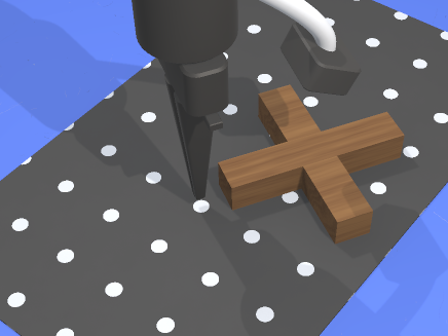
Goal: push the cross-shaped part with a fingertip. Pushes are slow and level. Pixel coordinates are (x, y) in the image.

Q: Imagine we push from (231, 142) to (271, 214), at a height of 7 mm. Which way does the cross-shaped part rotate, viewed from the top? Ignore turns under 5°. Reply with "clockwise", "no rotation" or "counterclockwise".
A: counterclockwise
